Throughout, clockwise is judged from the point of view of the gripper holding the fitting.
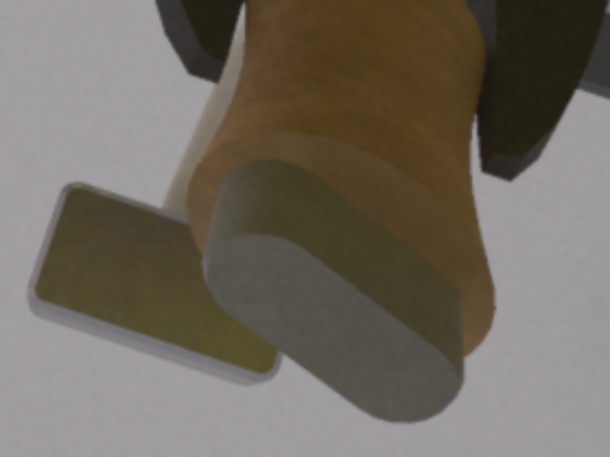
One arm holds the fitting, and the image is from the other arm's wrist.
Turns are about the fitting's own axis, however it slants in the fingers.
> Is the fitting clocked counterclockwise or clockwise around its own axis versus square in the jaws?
counterclockwise
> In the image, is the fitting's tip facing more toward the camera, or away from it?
toward
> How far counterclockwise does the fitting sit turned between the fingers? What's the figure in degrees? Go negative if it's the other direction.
+22
